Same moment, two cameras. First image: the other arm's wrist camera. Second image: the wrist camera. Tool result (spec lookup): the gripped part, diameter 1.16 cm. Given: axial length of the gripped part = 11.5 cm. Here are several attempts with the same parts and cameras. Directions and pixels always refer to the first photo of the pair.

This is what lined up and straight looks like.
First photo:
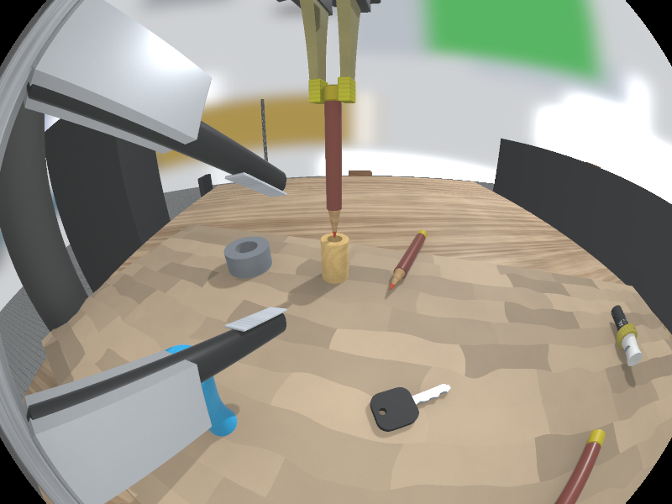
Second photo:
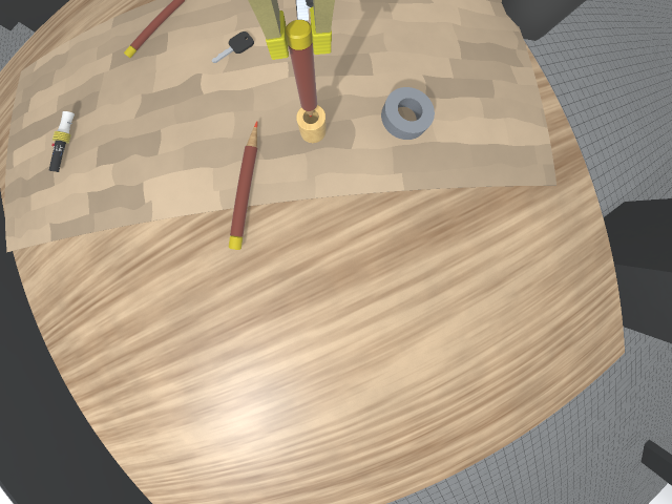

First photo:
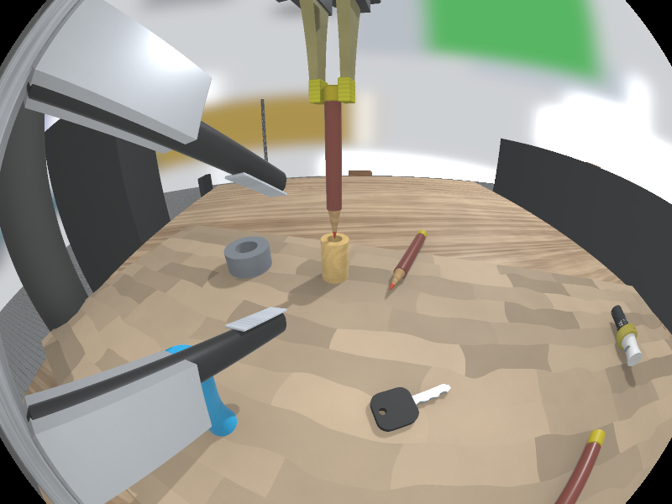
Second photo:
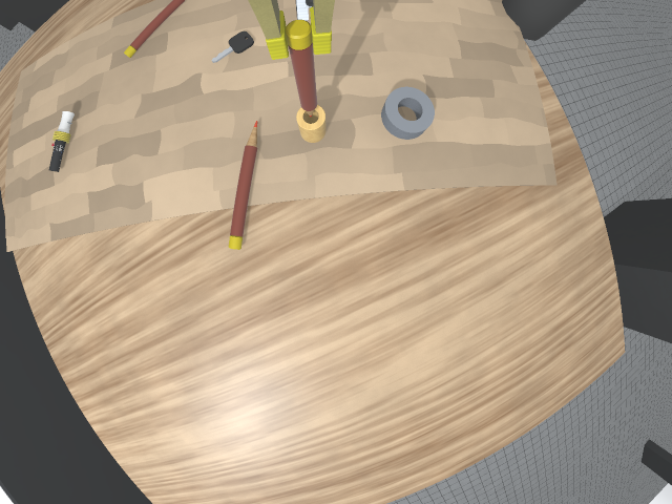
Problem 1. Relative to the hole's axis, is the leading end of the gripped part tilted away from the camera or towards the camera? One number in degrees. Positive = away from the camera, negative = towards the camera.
0

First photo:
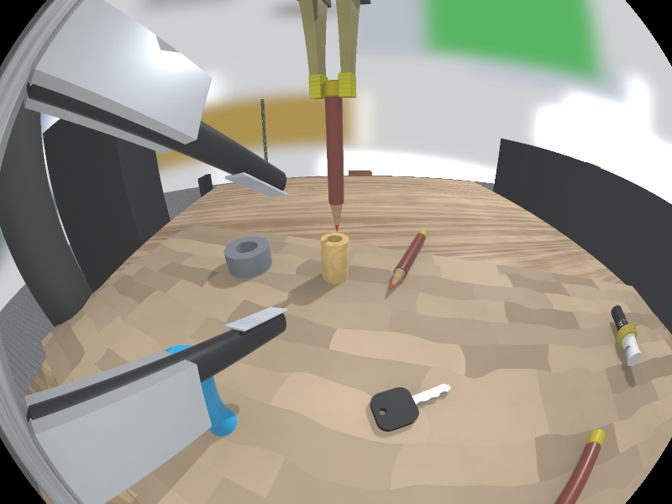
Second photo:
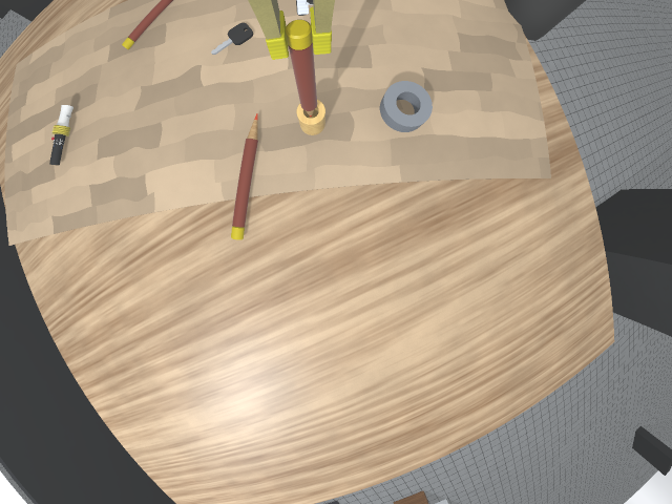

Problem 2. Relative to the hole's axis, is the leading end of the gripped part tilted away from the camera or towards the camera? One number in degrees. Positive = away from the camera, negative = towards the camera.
4
